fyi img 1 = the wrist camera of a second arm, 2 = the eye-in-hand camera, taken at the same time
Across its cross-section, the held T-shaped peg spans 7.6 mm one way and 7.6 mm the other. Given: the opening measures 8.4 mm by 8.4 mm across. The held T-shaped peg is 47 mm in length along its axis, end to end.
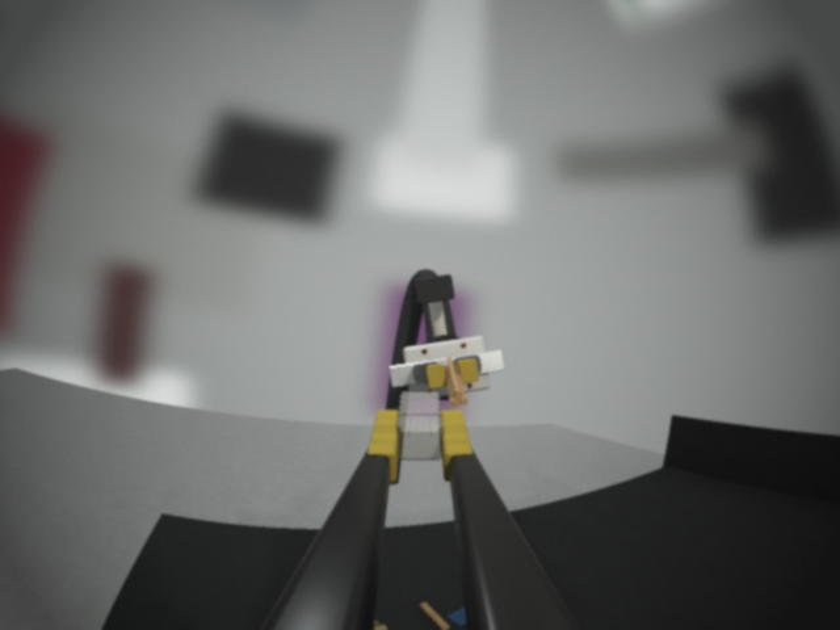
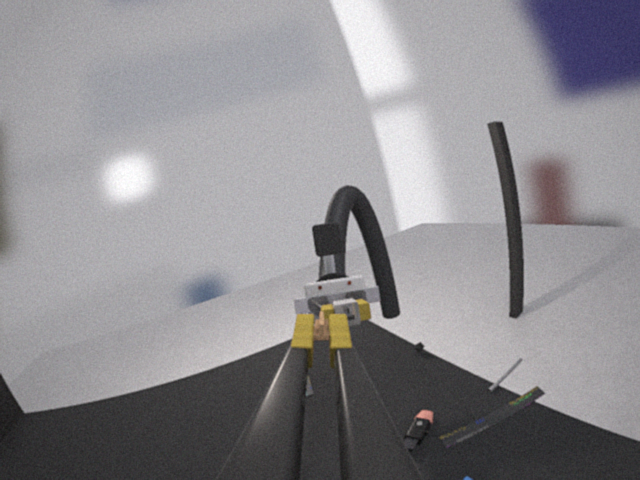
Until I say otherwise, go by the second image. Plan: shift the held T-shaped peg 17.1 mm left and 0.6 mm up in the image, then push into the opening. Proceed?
No. That move goes the wrong way. Turn the held T-shaped peg 9° counterclockwise, as seen from its tail end. Move the held T-shaped peg 17.1 mm right and 0.6 mm up in the image. Then push it straight in.
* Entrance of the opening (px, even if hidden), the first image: [419, 408]
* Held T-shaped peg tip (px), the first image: [458, 398]
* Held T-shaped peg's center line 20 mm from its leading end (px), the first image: [454, 381]
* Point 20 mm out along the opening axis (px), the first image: [419, 389]
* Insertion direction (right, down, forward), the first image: [0.00, 0.21, -0.98]
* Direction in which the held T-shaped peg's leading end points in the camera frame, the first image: [0.00, 0.21, -0.98]
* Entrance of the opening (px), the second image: [347, 315]
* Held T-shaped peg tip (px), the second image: [321, 317]
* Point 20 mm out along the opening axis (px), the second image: [351, 319]
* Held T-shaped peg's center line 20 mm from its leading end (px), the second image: [321, 322]
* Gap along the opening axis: 5.6 mm
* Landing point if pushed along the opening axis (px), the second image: [321, 316]
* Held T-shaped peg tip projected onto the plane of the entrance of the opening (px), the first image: [459, 403]
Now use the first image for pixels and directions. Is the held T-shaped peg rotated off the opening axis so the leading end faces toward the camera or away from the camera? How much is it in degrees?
0°
